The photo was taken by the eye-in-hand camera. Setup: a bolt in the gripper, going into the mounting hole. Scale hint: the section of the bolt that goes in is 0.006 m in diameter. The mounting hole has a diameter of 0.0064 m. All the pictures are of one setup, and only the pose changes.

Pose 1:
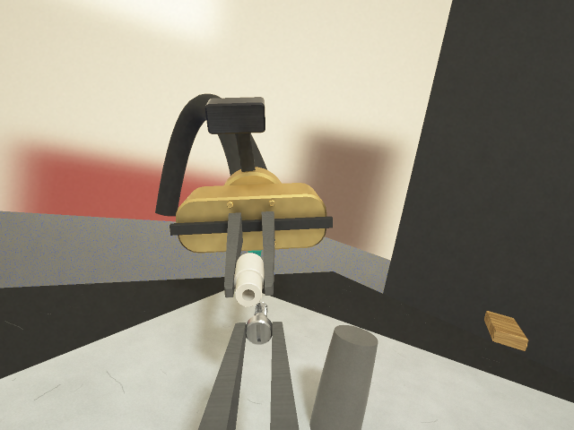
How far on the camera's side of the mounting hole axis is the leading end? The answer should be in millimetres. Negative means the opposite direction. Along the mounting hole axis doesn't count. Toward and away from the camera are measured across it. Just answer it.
-3
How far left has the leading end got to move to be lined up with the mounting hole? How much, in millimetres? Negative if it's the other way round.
6
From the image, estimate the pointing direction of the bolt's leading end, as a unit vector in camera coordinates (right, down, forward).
[0.01, -0.22, 0.97]

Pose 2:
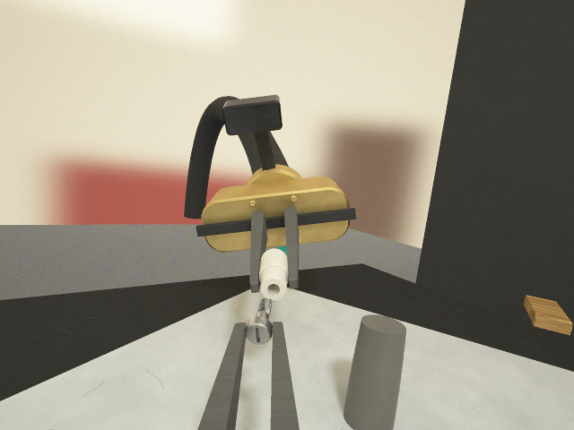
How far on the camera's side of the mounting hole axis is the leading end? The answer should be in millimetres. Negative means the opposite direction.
0
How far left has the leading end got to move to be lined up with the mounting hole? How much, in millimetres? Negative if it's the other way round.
-3
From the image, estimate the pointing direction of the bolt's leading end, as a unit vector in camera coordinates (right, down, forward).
[0.13, -0.38, 0.92]

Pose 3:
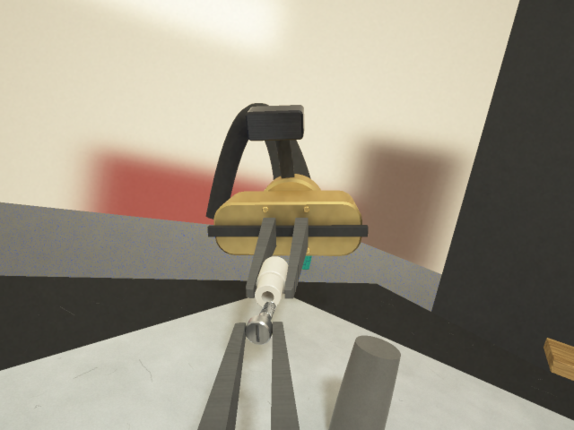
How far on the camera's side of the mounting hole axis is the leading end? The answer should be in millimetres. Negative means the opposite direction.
1
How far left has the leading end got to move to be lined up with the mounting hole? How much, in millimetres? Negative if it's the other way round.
2
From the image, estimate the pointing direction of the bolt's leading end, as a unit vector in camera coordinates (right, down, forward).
[0.21, -0.26, 0.94]

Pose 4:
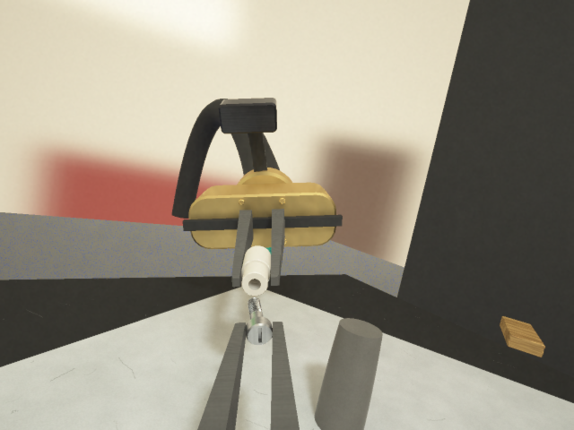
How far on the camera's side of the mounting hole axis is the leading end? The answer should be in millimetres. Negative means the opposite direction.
-3
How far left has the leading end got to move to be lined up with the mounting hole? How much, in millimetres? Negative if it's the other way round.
1
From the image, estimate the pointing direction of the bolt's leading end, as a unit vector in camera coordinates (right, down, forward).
[-0.17, -0.39, 0.91]

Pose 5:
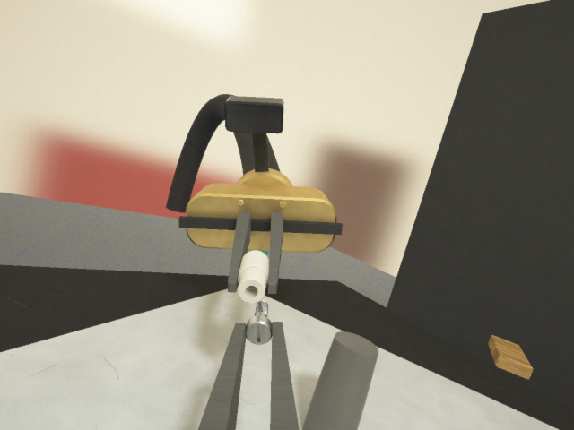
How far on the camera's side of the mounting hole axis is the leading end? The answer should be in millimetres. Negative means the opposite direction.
-4
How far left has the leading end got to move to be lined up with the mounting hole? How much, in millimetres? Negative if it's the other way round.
6
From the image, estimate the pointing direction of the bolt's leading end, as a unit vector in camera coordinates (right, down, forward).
[0.03, -0.27, 0.96]

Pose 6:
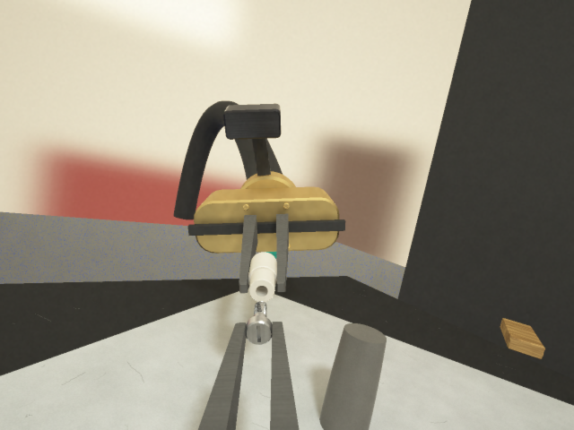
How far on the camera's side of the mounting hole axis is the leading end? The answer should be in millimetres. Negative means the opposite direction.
0
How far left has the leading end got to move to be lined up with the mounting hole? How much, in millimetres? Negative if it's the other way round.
0
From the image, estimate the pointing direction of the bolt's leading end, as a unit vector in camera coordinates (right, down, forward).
[-0.01, -0.26, 0.97]

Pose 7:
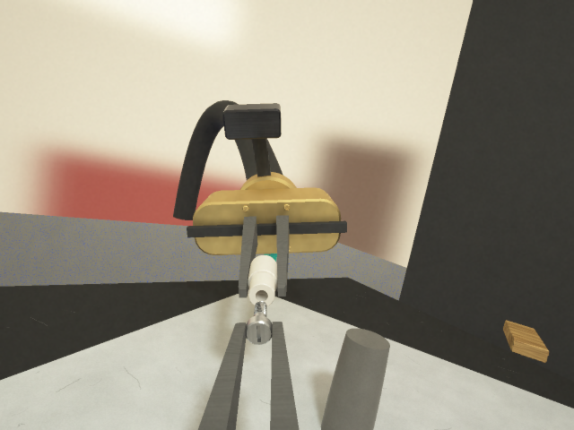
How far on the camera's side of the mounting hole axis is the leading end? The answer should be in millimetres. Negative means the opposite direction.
0
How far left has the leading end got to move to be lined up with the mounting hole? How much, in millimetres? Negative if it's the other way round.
0
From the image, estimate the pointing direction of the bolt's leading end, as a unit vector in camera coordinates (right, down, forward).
[-0.01, -0.26, 0.97]

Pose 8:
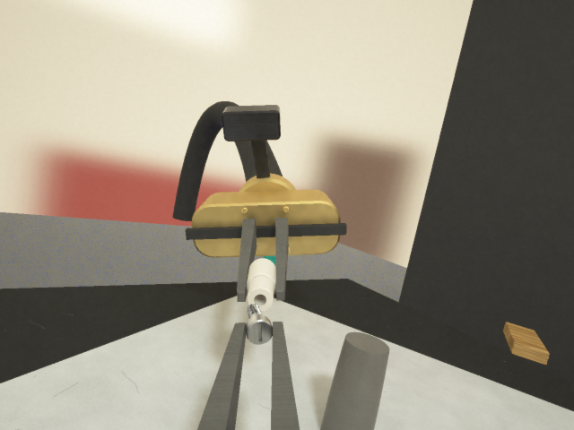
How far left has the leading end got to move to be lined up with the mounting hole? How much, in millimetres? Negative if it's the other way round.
-3
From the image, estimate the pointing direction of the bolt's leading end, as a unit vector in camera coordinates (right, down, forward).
[-0.19, -0.19, 0.96]
